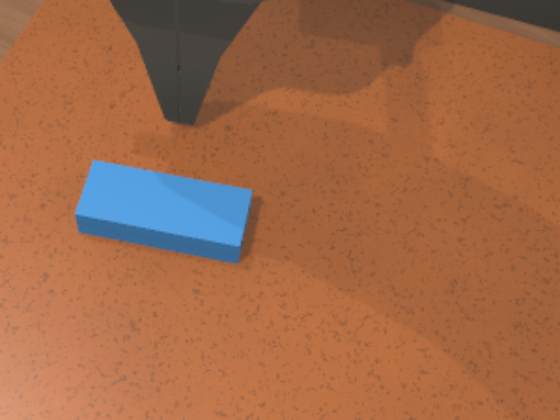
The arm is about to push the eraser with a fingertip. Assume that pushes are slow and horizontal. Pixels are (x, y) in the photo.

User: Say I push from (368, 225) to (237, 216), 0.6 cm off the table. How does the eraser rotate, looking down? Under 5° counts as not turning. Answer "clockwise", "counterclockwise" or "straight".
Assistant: straight
